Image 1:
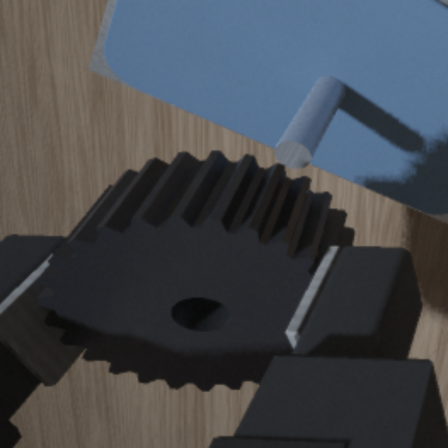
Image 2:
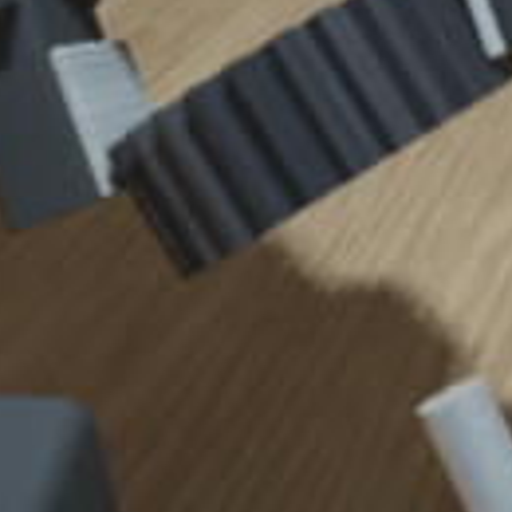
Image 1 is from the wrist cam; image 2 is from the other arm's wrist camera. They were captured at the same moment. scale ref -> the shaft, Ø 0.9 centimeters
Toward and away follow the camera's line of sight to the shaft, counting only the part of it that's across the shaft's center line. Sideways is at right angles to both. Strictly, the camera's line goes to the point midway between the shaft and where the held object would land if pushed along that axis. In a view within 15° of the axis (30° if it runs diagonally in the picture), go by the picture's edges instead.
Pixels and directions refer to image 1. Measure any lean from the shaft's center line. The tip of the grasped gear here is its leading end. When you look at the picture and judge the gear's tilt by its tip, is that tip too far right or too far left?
The tip is too far left.

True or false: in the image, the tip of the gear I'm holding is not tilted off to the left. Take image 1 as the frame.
False

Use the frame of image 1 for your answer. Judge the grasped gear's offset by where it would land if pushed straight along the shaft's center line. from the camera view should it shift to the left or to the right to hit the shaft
to the right

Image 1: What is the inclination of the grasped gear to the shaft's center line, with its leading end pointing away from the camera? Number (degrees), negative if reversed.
+4

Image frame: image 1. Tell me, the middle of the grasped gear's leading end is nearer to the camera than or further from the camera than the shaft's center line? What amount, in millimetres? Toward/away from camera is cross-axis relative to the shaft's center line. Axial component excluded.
Further, 1 mm

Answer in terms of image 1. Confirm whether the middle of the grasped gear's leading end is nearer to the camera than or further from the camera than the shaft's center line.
Further
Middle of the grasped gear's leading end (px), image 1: (234, 243)
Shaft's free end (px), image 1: (292, 155)
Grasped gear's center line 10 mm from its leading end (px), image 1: (216, 280)
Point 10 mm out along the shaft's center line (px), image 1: (278, 180)
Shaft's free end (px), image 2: (450, 394)
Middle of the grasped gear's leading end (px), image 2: (359, 173)
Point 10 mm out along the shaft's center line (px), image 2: (415, 323)
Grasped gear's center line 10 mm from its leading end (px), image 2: (317, 105)
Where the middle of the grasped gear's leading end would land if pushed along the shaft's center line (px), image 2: (464, 388)
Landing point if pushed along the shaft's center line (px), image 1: (285, 156)

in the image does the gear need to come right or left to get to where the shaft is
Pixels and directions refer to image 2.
left

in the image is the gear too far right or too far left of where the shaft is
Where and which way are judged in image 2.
too far right
